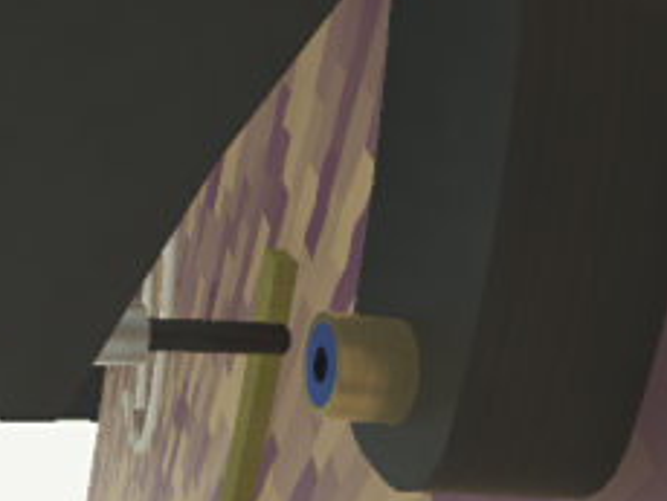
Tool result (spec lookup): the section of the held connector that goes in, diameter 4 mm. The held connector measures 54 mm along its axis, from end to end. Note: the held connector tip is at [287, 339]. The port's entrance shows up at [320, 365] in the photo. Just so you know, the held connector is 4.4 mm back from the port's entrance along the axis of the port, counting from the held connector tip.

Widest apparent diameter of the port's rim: 38 px
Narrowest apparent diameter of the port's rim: 14 px
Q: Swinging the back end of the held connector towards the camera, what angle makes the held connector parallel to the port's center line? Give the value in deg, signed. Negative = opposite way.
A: -2
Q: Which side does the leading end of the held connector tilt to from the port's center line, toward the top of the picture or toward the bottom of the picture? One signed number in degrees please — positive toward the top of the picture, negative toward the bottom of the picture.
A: 2
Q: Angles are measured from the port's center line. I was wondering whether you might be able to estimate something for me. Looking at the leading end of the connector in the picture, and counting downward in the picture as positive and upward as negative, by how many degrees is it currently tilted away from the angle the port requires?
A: -2°
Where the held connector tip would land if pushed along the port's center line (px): [320, 342]
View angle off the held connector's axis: 69 deg
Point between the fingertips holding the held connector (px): [24, 351]
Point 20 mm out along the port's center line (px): [161, 354]
